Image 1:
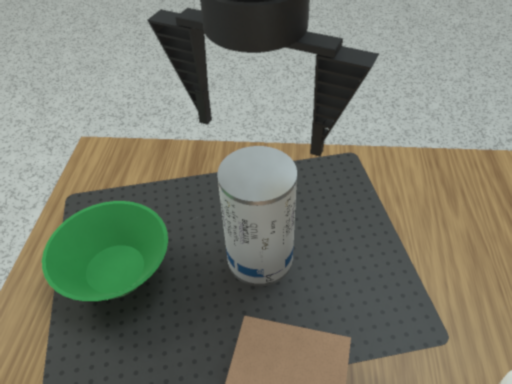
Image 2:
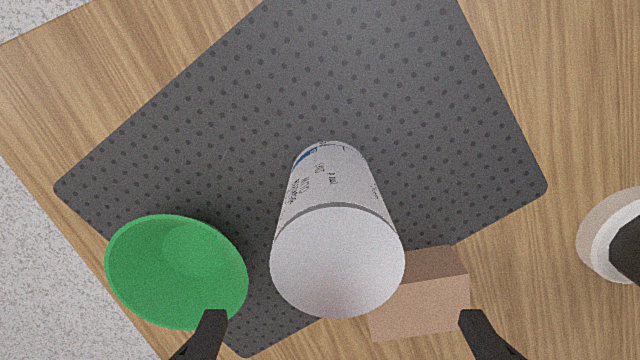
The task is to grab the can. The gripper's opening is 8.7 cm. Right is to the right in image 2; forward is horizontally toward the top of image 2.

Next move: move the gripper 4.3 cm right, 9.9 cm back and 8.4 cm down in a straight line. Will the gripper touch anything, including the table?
No.
